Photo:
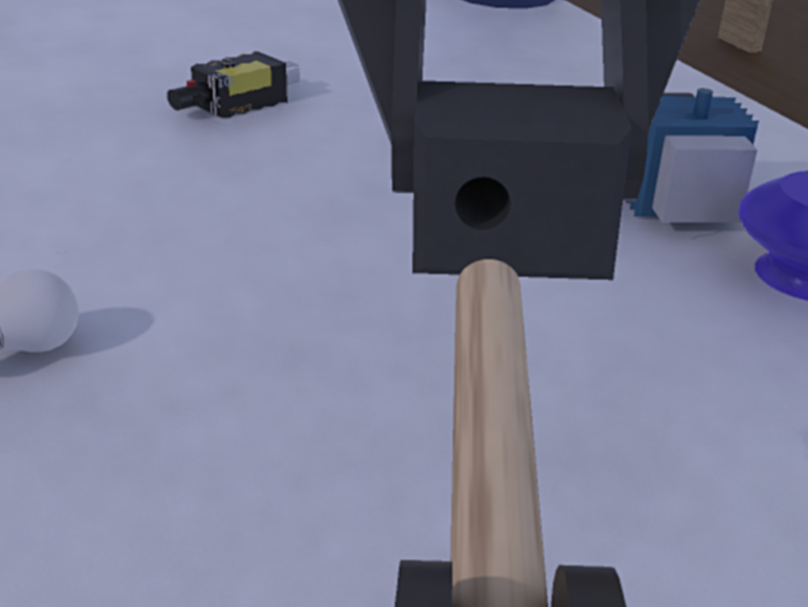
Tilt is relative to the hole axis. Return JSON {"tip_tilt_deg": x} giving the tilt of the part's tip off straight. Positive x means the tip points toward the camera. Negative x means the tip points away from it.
{"tip_tilt_deg": 2.7}
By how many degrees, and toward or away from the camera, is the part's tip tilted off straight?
2.7 degrees, toward the camera.
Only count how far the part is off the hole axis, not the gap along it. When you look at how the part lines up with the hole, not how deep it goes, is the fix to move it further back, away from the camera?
Yes
